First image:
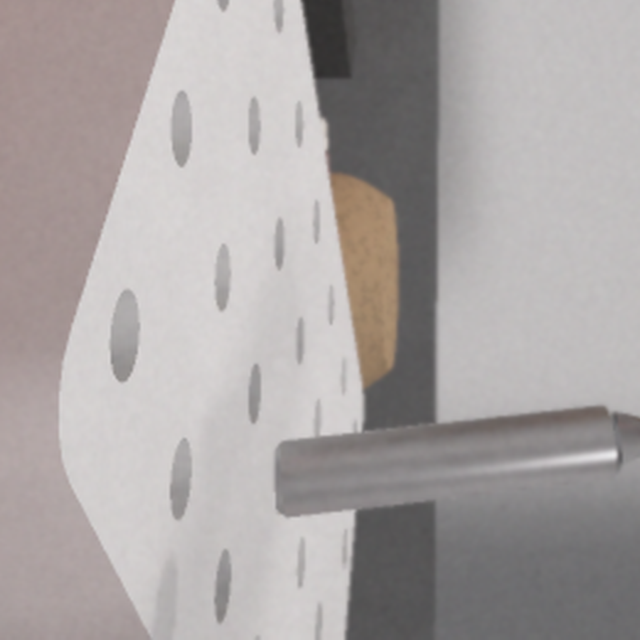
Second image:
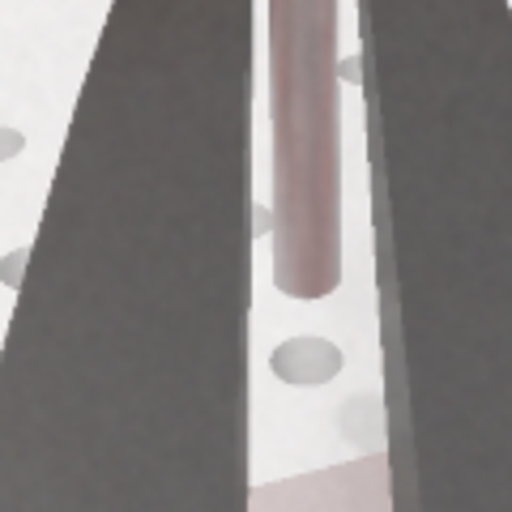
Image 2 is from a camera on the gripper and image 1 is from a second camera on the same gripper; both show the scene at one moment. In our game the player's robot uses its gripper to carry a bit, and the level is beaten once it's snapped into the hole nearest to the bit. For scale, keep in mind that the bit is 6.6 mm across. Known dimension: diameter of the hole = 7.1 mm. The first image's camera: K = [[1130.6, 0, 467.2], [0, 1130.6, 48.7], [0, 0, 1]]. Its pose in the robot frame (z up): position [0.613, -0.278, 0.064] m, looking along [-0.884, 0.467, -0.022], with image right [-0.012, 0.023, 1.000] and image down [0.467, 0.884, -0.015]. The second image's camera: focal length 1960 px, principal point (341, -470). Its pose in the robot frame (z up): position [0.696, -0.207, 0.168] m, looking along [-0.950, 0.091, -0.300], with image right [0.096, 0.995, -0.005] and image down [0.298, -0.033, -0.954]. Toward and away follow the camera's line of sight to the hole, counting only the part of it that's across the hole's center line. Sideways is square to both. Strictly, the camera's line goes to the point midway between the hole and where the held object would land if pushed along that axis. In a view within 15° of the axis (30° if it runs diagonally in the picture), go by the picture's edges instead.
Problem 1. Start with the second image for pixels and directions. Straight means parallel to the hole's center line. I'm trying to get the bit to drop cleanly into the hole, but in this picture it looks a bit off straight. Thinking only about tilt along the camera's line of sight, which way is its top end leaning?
Away from the camera
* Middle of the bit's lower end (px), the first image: (276, 479)
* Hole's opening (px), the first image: (181, 478)
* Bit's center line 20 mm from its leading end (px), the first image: (494, 454)
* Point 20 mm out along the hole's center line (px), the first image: (401, 477)
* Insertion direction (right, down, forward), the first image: [-1.00, 0.01, 0.02]
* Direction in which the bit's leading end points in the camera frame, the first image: [-0.99, 0.07, -0.11]
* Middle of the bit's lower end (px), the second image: (307, 284)
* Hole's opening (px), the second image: (306, 360)
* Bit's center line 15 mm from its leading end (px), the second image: (305, 136)
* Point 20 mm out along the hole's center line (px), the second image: (304, 182)
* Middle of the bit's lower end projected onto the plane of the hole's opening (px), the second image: (308, 360)
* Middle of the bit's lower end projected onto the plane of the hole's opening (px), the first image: (181, 480)
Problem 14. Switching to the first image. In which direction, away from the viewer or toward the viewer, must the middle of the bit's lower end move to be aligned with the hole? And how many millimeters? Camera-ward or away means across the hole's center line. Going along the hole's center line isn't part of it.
0 mm
